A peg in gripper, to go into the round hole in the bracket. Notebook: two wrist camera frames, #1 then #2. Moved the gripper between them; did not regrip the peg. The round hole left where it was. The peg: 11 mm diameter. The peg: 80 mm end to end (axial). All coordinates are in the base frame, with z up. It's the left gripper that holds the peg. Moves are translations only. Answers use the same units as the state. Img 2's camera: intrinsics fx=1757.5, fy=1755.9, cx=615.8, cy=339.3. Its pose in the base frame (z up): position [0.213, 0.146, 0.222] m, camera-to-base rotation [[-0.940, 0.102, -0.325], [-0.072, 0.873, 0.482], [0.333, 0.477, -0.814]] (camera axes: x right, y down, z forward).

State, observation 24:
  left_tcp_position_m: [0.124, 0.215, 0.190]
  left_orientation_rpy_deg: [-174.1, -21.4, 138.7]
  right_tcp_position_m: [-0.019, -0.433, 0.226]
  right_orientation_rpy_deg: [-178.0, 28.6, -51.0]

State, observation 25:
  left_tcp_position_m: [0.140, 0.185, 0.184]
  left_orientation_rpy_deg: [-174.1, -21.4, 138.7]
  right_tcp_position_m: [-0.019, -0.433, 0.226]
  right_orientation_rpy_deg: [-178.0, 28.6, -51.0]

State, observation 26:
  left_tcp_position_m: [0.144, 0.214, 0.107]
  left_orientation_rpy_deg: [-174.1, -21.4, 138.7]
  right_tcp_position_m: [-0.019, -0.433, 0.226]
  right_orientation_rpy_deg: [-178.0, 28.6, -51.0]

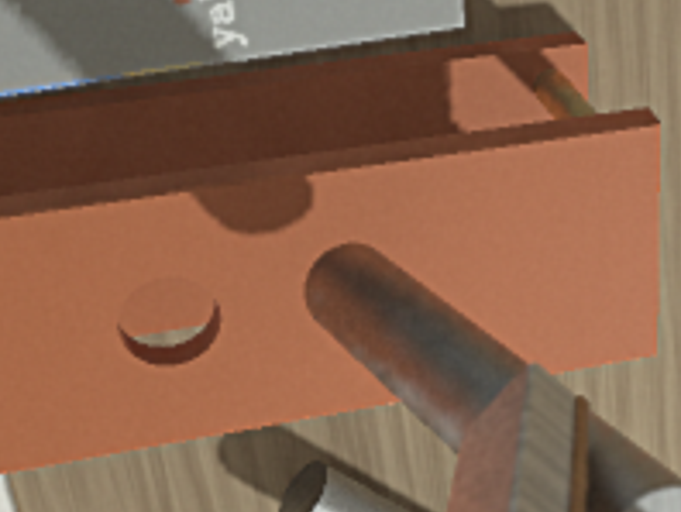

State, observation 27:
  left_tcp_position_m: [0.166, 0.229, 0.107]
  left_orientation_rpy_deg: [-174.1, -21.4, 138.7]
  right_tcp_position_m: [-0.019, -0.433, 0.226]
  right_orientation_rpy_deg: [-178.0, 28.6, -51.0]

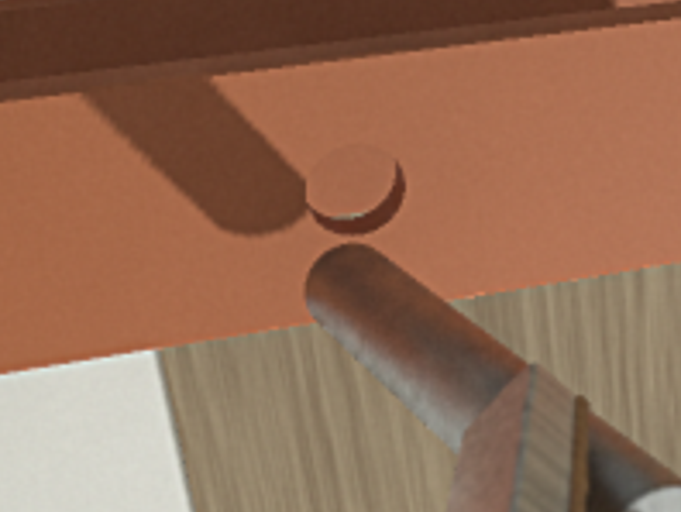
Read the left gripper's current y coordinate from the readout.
0.229

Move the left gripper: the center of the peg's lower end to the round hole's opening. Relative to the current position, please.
[-0.003, -0.008, -0.009]

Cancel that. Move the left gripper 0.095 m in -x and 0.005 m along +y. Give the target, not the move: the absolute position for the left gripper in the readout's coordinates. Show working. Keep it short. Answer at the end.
Now at [0.166, 0.229, 0.107]
Move by [-0.095, 0.005, 0.000]
x: 0.166 - 0.095 = 0.071
y: 0.229 + 0.005 = 0.234
z: 0.107 + 0.000 = 0.107
Final answer: [0.071, 0.234, 0.107]
